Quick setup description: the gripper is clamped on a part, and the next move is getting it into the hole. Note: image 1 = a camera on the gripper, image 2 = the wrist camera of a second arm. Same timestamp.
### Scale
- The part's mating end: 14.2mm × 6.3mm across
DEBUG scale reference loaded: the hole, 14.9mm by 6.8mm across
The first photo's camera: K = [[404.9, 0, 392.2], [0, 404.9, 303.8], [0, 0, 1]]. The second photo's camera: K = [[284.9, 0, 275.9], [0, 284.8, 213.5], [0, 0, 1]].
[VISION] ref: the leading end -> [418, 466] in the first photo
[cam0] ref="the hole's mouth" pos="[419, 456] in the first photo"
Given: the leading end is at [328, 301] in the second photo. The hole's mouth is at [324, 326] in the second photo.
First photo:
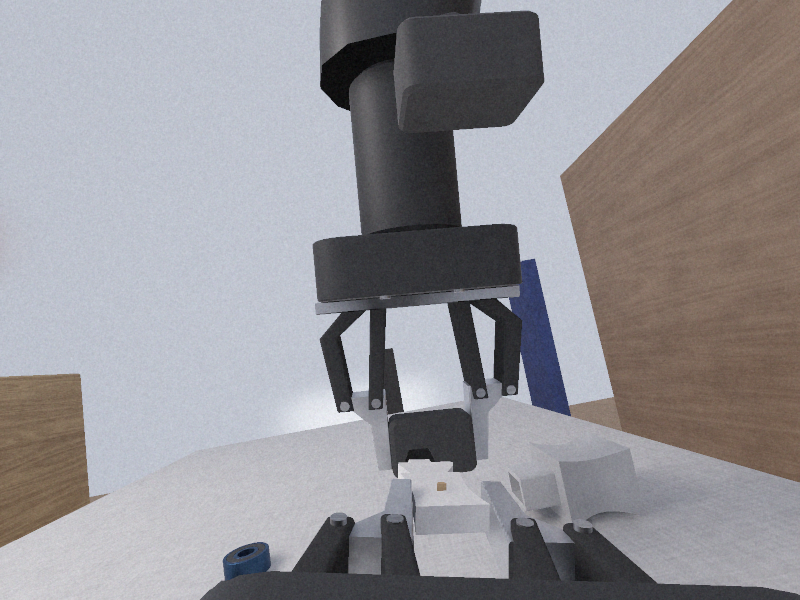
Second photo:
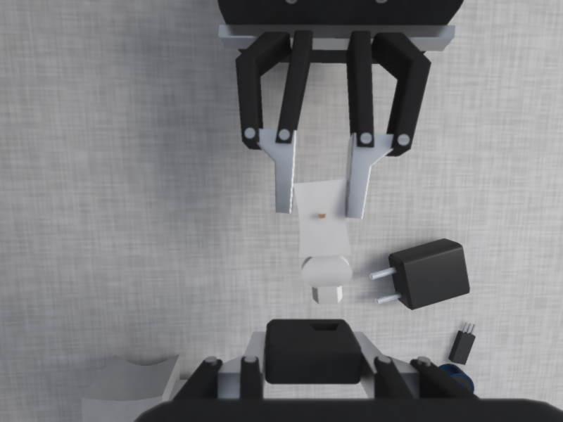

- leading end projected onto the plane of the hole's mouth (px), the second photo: [327, 325]

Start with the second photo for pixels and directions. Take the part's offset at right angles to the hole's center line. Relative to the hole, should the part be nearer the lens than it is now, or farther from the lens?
Nearer

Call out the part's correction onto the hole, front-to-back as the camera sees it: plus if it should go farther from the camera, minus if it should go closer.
-1.1 mm
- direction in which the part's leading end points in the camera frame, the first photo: [-0.12, 0.10, 0.99]
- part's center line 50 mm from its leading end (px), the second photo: [320, 195]
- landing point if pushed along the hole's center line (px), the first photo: [416, 458]
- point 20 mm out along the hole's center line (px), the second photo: [325, 285]

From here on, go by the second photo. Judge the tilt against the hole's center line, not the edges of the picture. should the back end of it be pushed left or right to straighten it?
right

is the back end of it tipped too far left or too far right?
left
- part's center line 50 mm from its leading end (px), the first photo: [447, 511]
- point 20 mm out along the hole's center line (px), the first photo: [424, 469]
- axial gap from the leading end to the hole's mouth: 11.9 mm

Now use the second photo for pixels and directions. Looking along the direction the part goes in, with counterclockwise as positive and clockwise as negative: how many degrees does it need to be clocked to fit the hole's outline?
6°

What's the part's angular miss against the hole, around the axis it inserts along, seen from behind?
6 degrees clockwise
